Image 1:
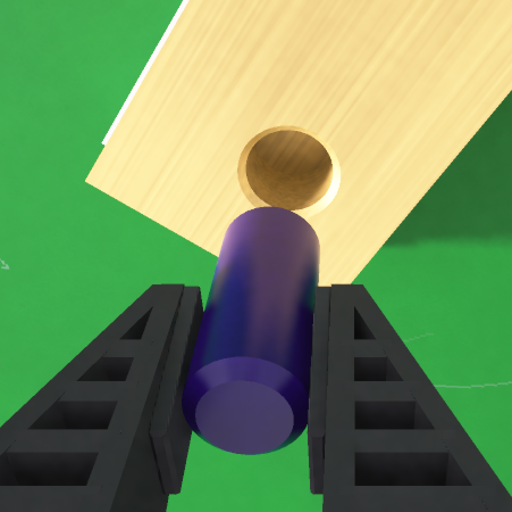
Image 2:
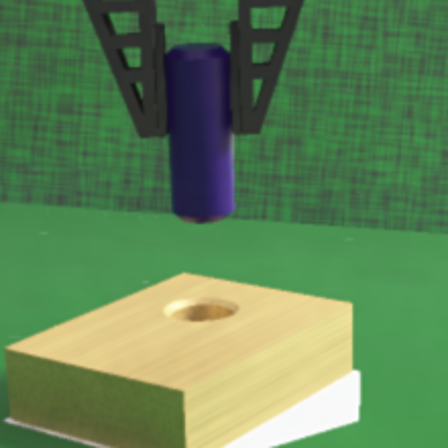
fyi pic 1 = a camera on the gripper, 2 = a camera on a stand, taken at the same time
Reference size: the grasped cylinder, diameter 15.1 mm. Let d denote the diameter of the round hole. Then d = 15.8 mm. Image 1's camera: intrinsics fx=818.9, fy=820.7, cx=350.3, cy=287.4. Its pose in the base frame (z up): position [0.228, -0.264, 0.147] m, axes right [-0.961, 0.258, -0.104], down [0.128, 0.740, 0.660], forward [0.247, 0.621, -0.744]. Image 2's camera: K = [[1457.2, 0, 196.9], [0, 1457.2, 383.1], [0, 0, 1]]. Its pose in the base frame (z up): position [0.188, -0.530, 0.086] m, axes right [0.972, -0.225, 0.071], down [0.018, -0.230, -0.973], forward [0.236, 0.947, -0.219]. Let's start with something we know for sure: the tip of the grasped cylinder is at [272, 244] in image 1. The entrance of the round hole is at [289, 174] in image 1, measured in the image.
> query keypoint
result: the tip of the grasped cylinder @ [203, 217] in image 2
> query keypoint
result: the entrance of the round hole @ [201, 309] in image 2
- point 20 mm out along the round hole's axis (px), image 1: [281, 228]
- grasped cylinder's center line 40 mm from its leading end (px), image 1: [244, 417]
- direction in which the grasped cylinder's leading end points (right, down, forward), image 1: [0.00, -0.54, 0.84]
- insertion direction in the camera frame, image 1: [0.00, -0.54, 0.84]
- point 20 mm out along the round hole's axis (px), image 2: [198, 229]
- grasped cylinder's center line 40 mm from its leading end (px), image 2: [197, 46]
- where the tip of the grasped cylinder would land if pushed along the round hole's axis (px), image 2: [206, 307]
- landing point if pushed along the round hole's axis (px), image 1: [282, 181]
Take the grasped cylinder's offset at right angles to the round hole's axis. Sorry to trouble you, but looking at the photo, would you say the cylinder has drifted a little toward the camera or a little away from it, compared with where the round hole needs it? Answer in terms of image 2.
away
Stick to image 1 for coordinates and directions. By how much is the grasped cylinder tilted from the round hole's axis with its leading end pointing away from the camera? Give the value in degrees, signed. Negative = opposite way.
0
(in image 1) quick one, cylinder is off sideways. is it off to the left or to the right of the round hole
to the left
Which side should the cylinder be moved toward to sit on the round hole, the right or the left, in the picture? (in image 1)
right
